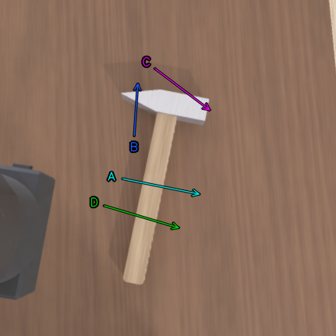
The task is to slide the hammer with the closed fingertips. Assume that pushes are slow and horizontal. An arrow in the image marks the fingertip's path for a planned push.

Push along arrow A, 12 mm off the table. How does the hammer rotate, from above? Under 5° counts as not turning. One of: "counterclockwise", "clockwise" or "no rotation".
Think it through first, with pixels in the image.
The push goes from [122, 178] to [198, 194].
In the image, it goes mostly right.
The center of mass is at [169, 115].
The push's line passes below the center of mass.
Pushing right, below the center of mass, turns it counterclockwise.
Answer: counterclockwise
